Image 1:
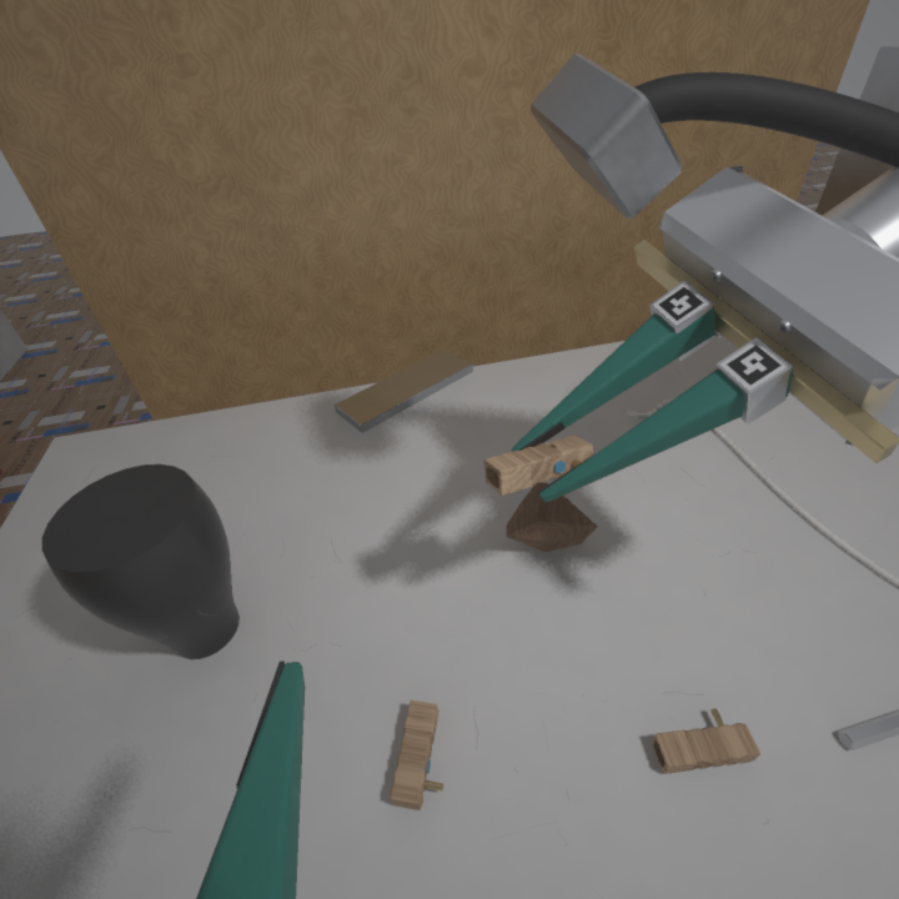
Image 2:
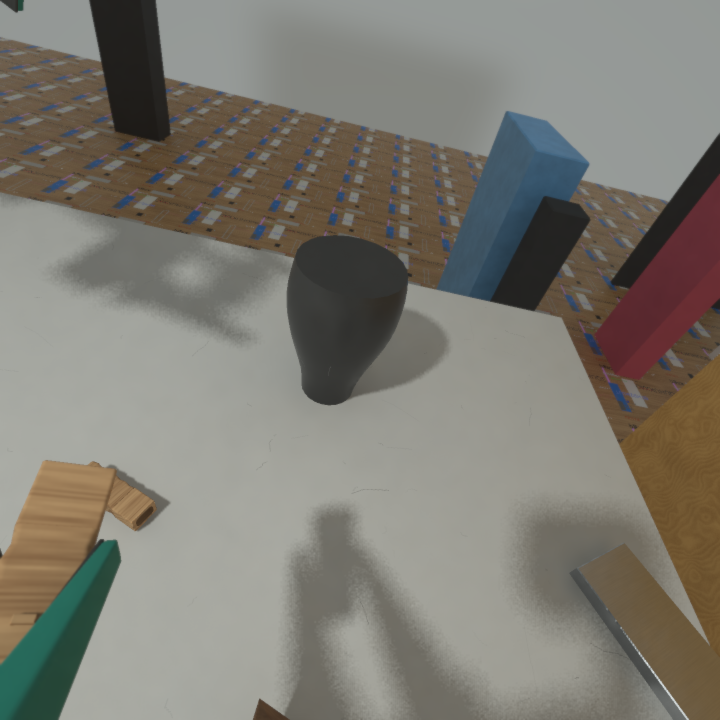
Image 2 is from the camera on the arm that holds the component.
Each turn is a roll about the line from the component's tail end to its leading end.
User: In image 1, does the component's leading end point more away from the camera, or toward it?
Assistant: Toward
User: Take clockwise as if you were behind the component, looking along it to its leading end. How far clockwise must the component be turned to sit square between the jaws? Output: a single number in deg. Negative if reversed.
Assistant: -28
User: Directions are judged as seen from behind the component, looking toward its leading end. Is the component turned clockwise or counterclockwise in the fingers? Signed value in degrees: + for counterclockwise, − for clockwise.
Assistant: -28
